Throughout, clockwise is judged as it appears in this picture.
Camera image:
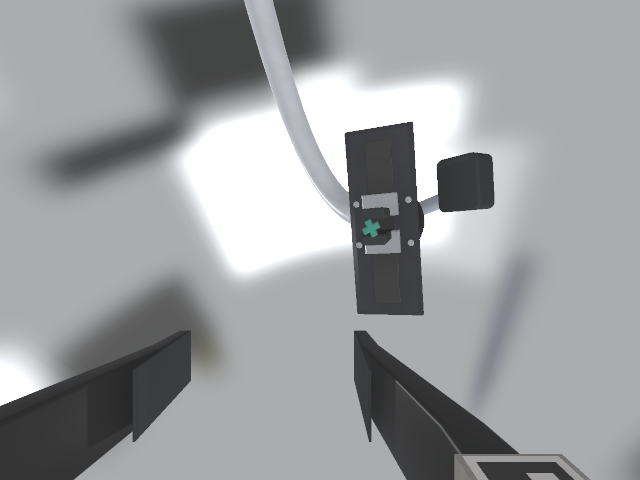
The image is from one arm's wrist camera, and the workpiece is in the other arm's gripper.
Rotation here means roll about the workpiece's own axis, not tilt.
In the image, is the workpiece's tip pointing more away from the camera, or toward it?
Toward

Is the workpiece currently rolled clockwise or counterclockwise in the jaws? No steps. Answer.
Counterclockwise

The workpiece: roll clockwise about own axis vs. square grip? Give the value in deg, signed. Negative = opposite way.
-23
